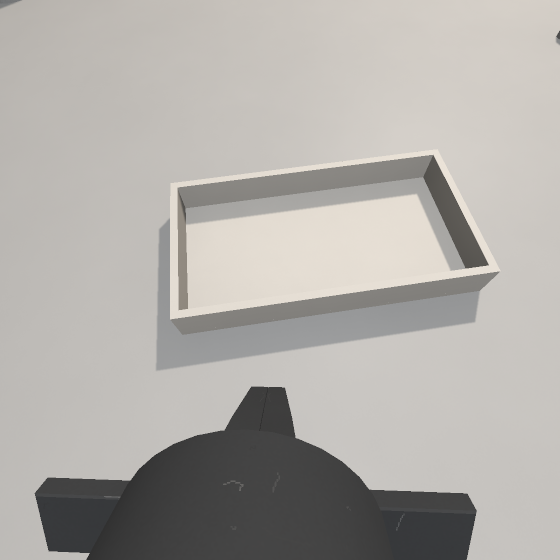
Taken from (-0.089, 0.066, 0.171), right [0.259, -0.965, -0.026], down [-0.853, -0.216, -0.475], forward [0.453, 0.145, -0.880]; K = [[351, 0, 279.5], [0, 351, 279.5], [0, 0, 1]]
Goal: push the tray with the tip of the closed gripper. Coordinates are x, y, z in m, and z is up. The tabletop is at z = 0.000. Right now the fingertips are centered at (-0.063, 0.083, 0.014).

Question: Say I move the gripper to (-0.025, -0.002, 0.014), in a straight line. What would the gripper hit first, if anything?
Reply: Nothing
